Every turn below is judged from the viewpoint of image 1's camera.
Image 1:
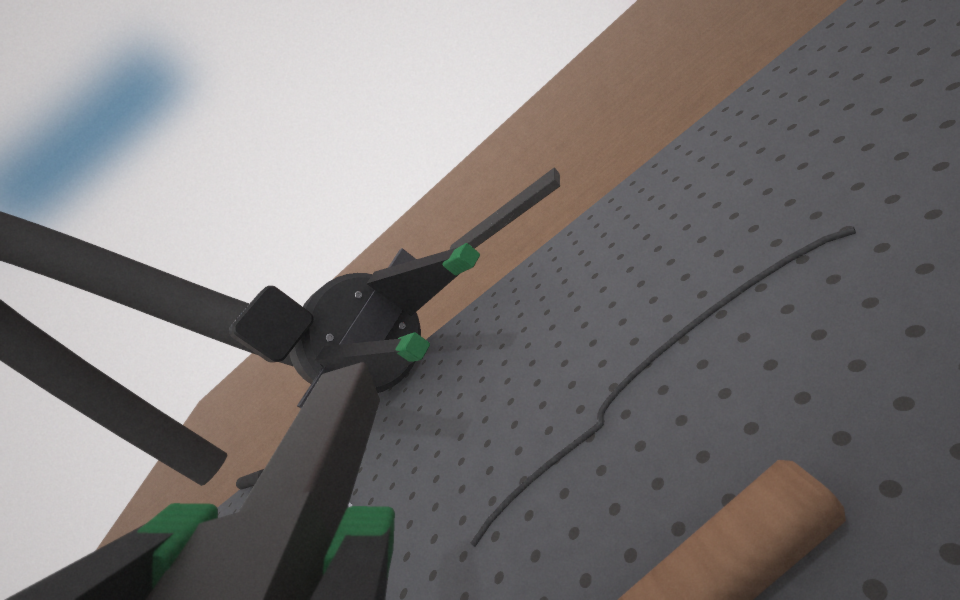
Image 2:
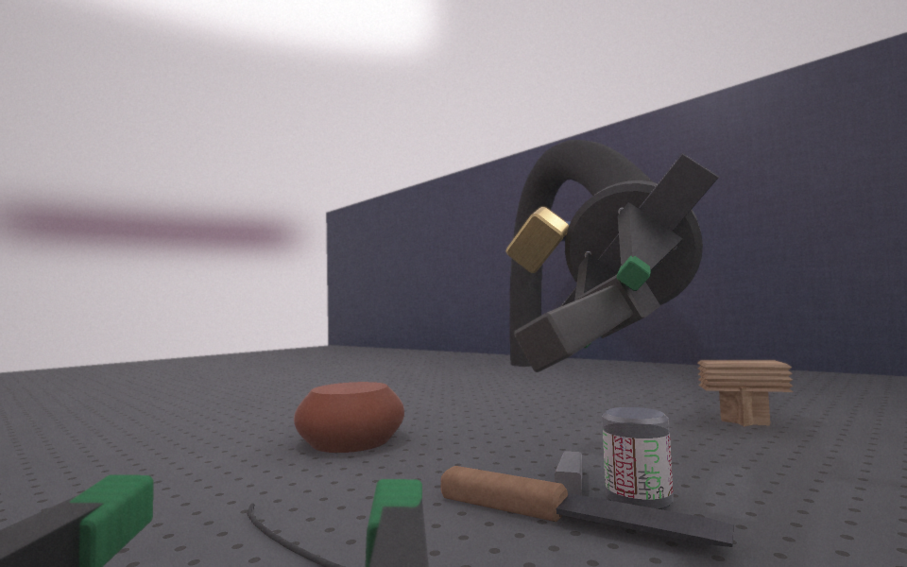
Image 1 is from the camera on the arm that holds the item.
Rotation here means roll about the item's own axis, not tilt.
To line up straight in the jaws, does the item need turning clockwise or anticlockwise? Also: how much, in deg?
19.9° clockwise
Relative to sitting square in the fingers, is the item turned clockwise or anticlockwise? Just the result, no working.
Anticlockwise
